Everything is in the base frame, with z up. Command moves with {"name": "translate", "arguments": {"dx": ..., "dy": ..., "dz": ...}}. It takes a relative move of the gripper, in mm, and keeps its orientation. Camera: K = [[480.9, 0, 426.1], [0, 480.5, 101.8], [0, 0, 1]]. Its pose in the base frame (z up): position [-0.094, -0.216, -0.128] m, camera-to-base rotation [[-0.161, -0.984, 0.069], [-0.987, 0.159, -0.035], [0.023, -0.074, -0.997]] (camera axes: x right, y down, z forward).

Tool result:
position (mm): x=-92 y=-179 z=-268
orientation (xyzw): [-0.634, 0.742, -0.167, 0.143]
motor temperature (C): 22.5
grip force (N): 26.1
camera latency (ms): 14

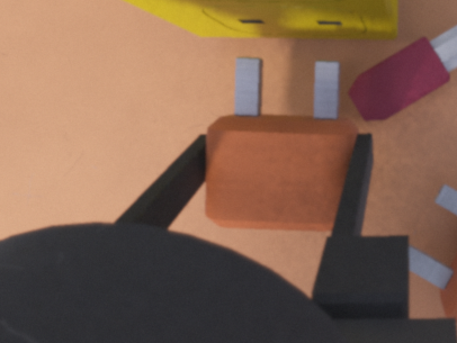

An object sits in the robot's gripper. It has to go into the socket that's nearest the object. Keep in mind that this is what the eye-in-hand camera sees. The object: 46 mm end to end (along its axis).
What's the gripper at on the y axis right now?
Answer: -179
